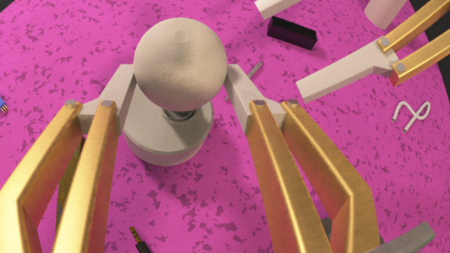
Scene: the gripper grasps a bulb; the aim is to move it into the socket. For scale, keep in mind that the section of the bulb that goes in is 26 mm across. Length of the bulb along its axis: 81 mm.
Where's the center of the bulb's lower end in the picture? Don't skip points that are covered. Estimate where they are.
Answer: [178, 103]
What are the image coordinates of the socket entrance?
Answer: [179, 104]
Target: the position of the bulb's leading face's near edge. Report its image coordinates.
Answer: [175, 118]
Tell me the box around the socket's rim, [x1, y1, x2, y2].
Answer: [161, 89, 197, 120]
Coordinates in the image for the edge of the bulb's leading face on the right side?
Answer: [193, 106]
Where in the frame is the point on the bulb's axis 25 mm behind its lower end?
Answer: [178, 89]
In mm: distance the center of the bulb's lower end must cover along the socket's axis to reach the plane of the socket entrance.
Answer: 5 mm
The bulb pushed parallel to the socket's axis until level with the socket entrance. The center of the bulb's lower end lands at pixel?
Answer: [177, 107]
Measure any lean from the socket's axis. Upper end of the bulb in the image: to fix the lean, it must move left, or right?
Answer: right
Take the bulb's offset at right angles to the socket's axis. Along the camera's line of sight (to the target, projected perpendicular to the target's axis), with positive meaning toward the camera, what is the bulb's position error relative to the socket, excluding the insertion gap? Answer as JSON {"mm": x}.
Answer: {"mm": 2}
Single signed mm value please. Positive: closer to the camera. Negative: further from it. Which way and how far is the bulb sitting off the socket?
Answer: 2
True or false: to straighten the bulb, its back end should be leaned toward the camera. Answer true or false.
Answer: false
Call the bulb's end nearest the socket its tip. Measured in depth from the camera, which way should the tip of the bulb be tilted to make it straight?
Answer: Toward the camera
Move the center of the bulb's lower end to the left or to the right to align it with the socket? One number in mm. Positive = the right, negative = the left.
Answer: +1
